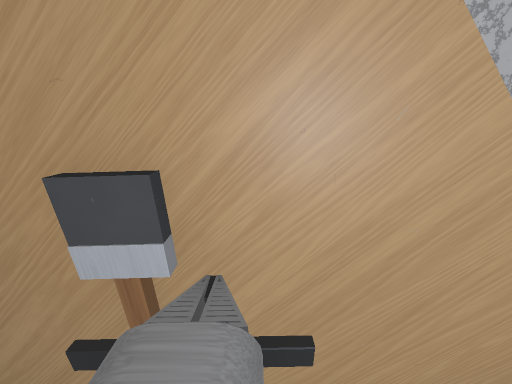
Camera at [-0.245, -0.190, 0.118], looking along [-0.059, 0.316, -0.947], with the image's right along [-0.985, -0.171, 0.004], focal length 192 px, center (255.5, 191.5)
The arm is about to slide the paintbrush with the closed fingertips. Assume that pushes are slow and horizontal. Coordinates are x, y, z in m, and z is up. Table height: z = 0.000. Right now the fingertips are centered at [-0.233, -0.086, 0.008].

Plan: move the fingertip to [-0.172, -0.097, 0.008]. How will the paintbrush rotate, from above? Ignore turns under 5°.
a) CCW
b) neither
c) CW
a
